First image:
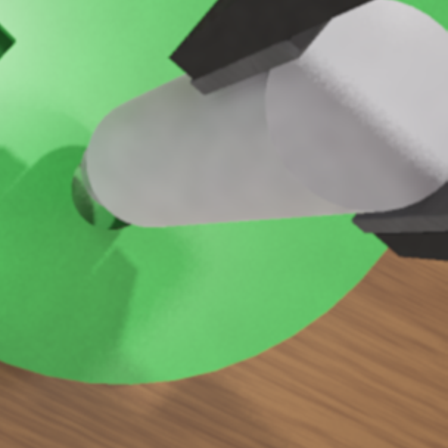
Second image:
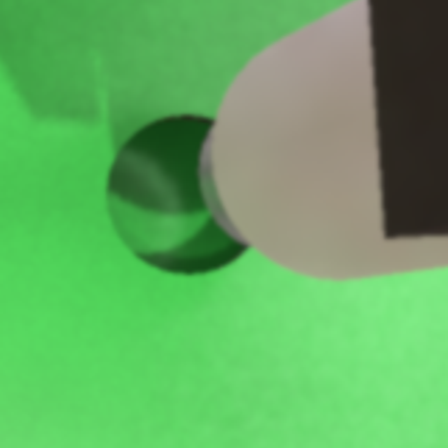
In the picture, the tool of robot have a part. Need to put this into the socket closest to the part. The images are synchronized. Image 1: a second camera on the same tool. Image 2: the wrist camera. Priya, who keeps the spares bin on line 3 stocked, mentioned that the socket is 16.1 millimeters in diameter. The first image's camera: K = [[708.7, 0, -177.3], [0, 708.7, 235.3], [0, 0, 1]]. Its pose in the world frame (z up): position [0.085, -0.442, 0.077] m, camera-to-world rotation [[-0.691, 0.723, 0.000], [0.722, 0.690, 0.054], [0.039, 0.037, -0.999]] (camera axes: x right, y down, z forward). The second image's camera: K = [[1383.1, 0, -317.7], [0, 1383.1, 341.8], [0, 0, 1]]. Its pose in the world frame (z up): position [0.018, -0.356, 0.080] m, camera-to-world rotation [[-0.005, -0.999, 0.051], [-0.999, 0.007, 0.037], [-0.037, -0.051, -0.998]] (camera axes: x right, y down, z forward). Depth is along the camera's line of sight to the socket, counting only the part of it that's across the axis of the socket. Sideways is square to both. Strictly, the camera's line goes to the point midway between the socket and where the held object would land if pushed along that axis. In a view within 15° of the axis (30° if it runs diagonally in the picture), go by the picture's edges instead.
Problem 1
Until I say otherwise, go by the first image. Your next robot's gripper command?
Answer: Tilt the part's rear end 4° toward the bottom of the picture, pivoting on its tip. Move the part 3.3 mm toward the bottom of the picture and 3.1 mm to the far side. Then guide it straight in.
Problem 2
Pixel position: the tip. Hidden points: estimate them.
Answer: (120, 170)
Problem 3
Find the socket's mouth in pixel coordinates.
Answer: (111, 188)
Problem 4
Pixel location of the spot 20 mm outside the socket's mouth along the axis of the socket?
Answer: (165, 185)
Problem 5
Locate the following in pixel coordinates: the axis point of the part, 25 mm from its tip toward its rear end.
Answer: (196, 150)
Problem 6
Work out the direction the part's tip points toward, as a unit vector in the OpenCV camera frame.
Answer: [-0.02, 0.02, 1.00]
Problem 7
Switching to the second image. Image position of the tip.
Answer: (275, 173)
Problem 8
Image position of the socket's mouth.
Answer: (187, 194)
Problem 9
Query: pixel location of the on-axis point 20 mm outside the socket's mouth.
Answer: (264, 157)
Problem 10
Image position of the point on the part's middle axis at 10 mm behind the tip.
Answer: (328, 156)
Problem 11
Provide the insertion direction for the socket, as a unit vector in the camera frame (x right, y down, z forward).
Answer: [0.04, 0.05, 1.00]
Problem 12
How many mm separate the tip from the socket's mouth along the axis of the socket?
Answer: 10.6 mm
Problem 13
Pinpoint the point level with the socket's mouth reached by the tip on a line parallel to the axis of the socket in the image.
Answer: (233, 192)
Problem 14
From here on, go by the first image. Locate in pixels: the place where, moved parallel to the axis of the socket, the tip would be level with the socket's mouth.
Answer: (94, 173)
